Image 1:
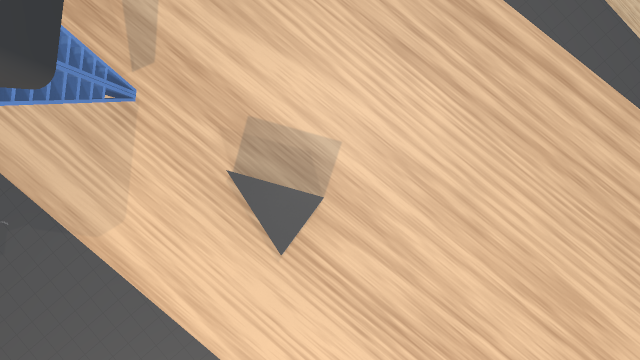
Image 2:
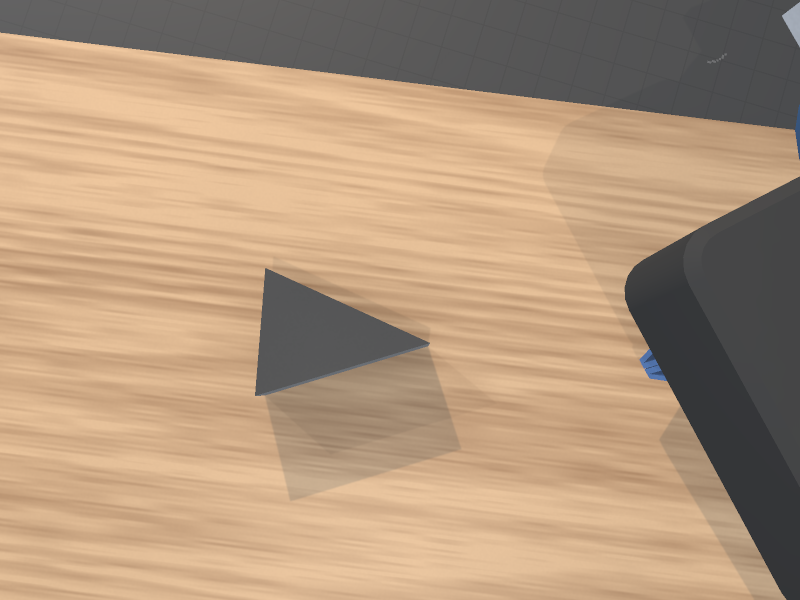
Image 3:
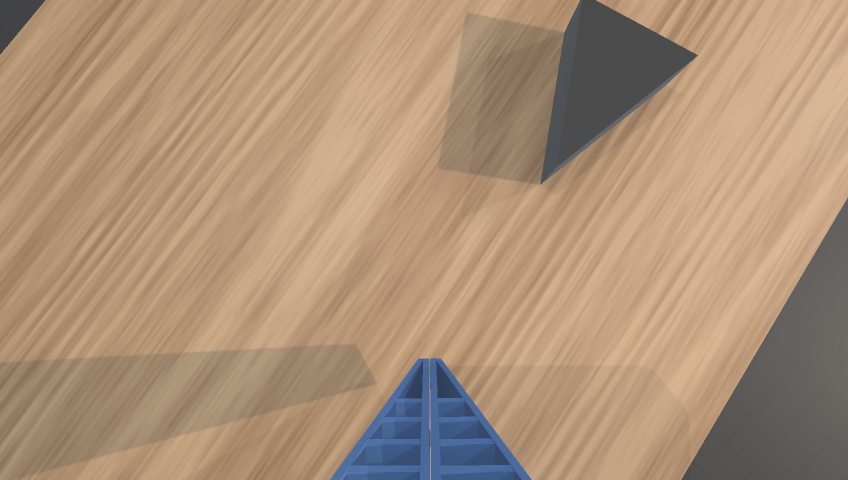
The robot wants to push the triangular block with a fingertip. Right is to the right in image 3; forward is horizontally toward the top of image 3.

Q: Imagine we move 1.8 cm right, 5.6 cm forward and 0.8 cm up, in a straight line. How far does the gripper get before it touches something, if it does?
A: All the way

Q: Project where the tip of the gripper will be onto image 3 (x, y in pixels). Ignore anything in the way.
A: (501, 157)

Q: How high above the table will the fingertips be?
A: 2.1 cm

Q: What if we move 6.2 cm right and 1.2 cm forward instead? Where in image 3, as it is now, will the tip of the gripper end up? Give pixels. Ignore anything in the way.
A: (670, 332)

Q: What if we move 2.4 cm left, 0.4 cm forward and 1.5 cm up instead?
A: (322, 368)
